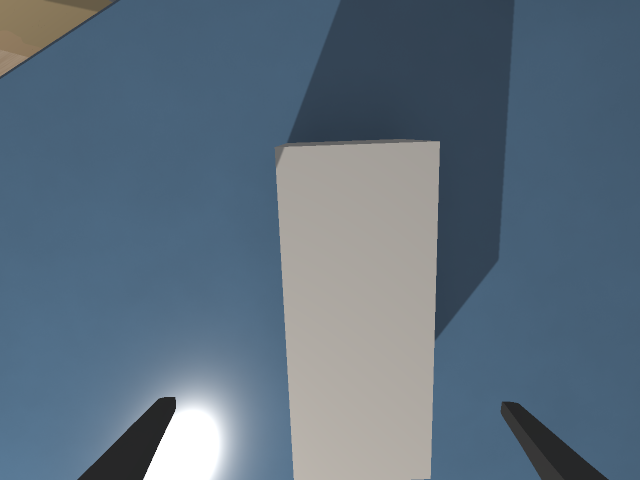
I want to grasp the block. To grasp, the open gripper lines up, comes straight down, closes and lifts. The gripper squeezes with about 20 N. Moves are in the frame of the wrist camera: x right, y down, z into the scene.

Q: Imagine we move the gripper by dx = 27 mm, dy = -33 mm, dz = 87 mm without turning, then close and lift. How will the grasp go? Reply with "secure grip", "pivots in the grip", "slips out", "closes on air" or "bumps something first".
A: secure grip
